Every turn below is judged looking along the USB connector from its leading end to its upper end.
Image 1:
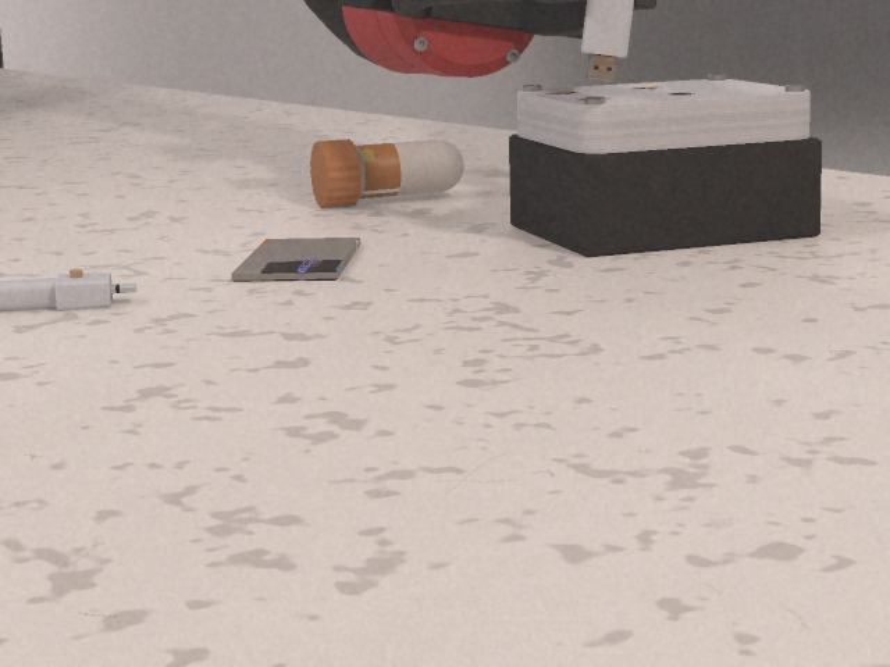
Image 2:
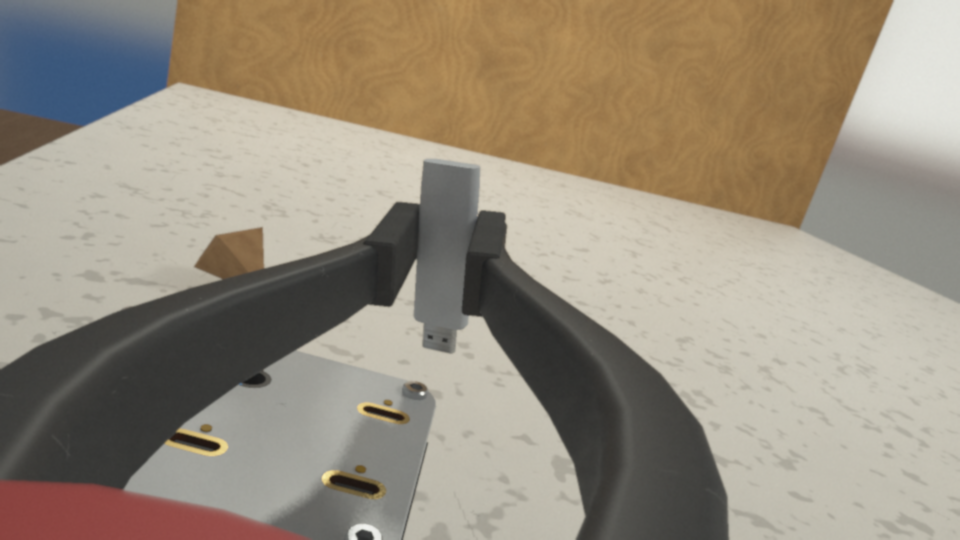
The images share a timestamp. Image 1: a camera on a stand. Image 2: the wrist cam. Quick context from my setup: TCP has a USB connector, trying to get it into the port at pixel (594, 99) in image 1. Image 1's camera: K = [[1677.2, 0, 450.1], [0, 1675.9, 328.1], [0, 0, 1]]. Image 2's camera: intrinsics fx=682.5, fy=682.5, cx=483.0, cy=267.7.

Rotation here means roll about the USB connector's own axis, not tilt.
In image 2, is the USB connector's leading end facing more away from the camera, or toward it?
Away
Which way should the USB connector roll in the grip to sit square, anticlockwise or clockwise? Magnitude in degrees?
Clockwise, 13.3 degrees
